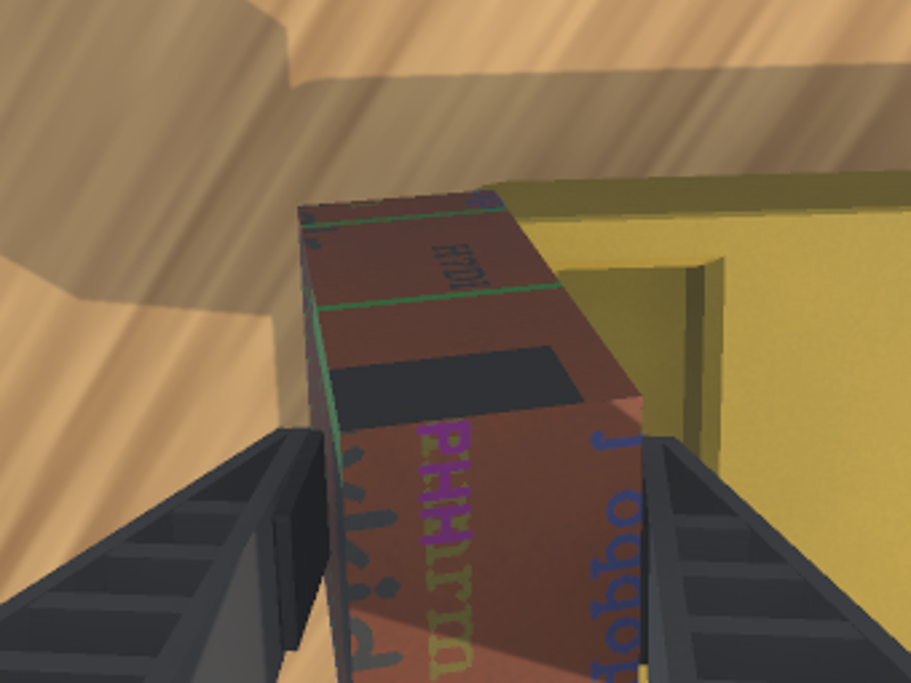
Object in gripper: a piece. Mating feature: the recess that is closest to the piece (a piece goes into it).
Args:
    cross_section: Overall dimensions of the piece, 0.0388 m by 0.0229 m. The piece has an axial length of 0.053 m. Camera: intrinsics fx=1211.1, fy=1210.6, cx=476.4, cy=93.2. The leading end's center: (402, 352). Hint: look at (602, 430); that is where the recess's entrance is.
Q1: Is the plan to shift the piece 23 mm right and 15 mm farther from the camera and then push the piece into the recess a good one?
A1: Not yet. Swing the piece's back end 10° left, pivoting on its leading end. Then make that move, and guide it straight in.

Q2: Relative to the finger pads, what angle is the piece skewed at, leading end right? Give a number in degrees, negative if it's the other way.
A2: -16

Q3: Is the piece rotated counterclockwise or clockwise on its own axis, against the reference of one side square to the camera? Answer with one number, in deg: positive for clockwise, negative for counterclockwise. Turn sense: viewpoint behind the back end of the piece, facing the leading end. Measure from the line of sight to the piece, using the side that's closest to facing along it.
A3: 15
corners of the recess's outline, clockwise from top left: (497, 278), (708, 271), (701, 573), (502, 580)
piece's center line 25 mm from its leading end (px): (438, 459)
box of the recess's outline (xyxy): [497, 271, 708, 580]
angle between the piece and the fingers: 16°
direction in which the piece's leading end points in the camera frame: [-0.20, -0.22, 0.95]
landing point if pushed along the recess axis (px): (403, 339)
